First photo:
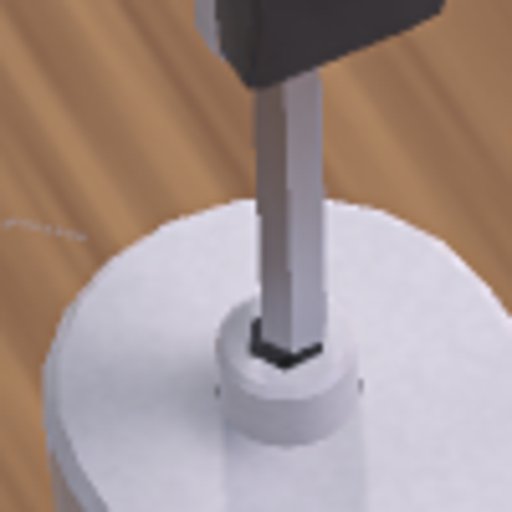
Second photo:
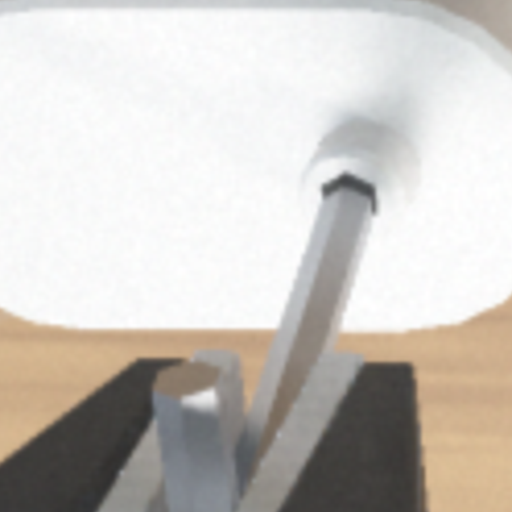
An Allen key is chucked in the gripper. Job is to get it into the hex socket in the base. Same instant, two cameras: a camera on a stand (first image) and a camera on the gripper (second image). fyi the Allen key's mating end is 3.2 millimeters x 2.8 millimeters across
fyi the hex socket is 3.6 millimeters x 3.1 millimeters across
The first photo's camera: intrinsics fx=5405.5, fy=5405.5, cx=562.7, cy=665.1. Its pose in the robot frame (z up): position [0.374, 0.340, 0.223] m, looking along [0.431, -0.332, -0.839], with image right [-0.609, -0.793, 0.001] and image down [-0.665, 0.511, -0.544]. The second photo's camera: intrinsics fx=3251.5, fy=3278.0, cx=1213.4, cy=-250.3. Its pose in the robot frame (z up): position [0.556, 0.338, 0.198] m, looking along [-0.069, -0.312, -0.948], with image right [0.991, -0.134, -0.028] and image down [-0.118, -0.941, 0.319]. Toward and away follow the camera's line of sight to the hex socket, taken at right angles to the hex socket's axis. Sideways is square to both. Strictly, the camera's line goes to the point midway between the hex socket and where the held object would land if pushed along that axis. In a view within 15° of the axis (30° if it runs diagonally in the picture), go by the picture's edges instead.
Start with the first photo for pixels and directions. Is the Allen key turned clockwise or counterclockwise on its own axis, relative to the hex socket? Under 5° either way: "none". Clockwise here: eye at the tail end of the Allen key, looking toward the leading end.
none
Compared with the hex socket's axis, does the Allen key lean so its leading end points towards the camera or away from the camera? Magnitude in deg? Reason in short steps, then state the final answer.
Leading end at [294, 329]
10 mm back along its center line: [289, 164]
If it were straight, that would be at [284, 187]
The difference has a component of 23.1 px away from the camera
At about 18.79 px/mm, that's 23.1 / 18.79 = 1.2 mm
Its tail end leans asin(1.2 / 10) = 7° that way, so its leading end points towards the camera
Answer: 7° towards
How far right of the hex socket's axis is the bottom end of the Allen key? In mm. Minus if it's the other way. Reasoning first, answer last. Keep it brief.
Leading end at [294, 329], hex socket at [285, 337]
Gap along the axis ≈ 0.3 mm
Pushed straight in, it lands at [294, 333]
Its miss has a component of 9.3 px right
Scale that way ≈ 23.0 px/mm
Offset = 9.3 / 23.0 = 0.4 mm
Answer: 0.4
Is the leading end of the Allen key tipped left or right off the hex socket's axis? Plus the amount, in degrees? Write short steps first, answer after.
Leading end at [294, 329]
10 mm back along its center line: [289, 164]
If it were straight, that would be at [284, 187]
The difference has a component of 6.2 px right
At about 23.83 px/mm, that's 6.2 / 23.83 = 0.3 mm
Its tail end leans asin(0.3 / 10) = 2° that way, so its leading end points left
Answer: 2° left
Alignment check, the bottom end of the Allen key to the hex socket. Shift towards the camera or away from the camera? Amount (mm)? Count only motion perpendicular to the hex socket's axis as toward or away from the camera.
0.2 mm towards
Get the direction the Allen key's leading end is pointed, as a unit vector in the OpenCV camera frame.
[-0.02, 0.64, 0.76]
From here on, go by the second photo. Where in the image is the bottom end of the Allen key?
[348, 210]
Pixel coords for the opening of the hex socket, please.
[349, 200]
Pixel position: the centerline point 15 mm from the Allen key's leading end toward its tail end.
[298, 360]
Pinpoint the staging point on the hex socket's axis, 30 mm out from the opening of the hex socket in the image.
[173, 484]
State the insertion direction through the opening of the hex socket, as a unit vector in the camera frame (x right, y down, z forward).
[0.03, -0.32, 0.95]
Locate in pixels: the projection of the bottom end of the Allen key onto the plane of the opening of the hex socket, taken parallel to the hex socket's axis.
[349, 207]
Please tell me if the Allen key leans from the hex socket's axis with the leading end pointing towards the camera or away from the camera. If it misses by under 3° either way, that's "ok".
ok
